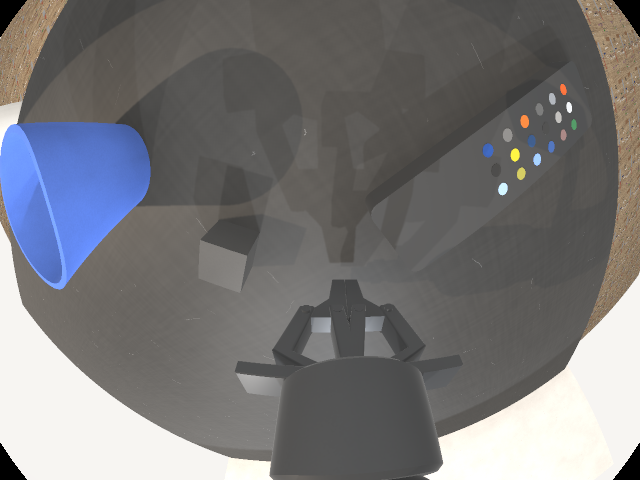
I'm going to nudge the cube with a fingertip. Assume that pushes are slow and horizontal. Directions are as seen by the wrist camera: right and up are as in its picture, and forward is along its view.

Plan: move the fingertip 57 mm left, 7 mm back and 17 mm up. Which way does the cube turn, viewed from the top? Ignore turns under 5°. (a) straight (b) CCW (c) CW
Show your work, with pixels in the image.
The push goes from (344, 286) to (245, 259).
In the image, it goes mostly left.
The center of mass is at (228, 255).
The push's line passes through the center of mass.
Pushing left, through the center of mass, slides it with almost no turn.
Answer: a
